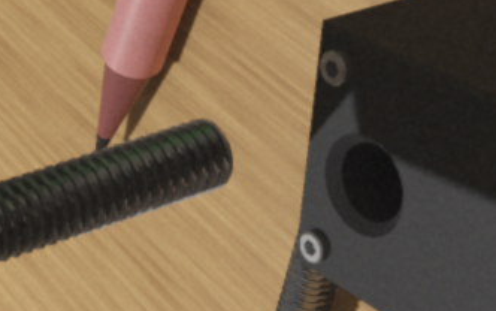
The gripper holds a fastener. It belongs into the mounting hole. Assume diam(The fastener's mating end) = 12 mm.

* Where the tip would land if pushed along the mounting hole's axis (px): [275, 132]
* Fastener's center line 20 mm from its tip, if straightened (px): [107, 185]
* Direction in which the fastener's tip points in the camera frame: [0.87, -0.29, 0.39]

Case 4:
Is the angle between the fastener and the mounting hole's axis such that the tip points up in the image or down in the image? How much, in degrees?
1 deg up

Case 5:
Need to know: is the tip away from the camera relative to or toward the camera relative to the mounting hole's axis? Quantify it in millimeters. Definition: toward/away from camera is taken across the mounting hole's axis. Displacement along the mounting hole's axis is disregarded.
15.9 mm away
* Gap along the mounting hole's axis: 13.2 mm
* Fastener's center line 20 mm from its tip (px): [108, 186]
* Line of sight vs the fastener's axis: 54 deg

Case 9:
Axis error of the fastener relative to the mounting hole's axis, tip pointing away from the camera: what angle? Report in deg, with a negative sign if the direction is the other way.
0
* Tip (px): [211, 152]
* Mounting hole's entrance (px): [362, 185]
